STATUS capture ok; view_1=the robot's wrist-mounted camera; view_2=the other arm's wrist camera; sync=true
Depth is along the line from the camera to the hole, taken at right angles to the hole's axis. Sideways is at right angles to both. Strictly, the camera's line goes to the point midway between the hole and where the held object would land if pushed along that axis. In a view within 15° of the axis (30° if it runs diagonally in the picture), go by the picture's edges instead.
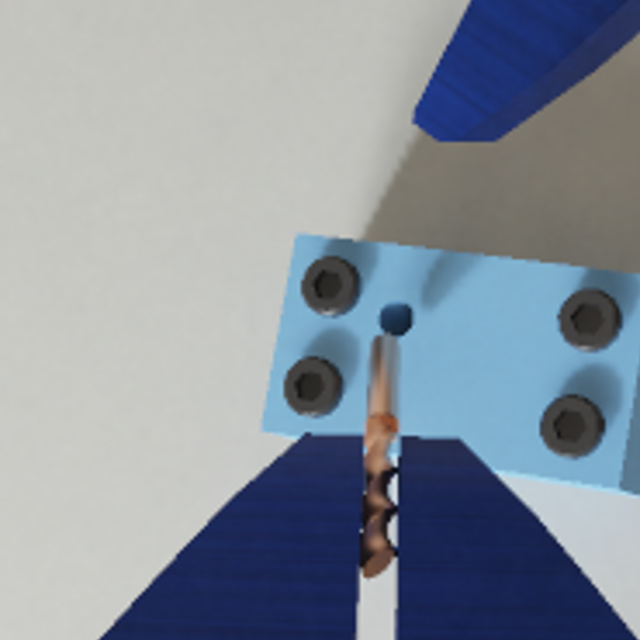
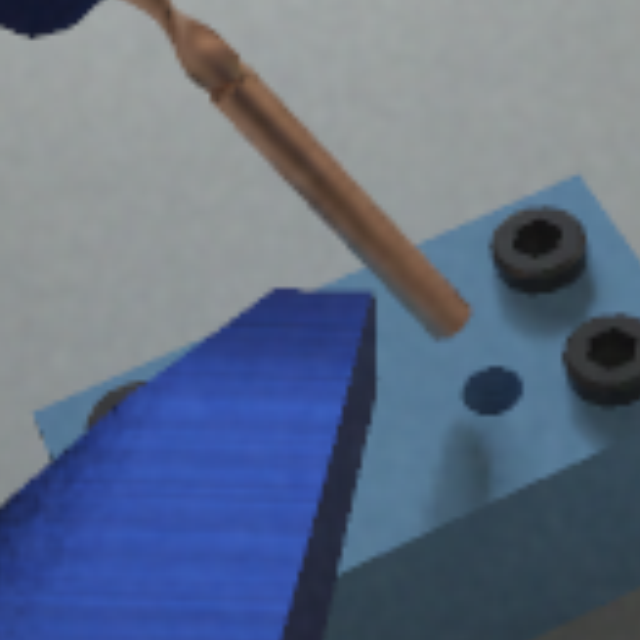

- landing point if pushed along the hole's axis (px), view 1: (395, 351)
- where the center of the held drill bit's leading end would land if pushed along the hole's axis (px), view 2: (461, 358)
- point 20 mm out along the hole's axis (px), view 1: (327, 284)
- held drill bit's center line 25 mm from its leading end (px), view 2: (196, 47)
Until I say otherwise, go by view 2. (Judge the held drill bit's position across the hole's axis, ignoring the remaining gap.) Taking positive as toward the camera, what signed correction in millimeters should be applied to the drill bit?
+3.1 mm
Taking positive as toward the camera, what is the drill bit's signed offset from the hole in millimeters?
-3.1 mm
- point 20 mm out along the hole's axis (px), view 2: (449, 178)
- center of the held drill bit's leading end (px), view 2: (454, 325)
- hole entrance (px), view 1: (396, 318)
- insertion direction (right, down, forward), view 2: [0.07, 0.68, 0.73]
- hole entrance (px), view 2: (492, 391)
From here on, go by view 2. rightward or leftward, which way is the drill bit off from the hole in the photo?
leftward
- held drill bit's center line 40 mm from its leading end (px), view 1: (379, 511)
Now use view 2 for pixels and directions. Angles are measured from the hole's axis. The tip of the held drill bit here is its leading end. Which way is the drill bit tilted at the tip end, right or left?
Right
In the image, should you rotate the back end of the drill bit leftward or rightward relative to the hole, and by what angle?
Rightward, 27°
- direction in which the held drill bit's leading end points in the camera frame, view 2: [0.57, 0.68, 0.46]
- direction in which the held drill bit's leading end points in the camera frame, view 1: [0.01, -0.33, 0.94]
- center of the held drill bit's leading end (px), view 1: (385, 347)
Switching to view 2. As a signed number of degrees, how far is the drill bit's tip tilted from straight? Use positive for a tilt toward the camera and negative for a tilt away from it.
+19°
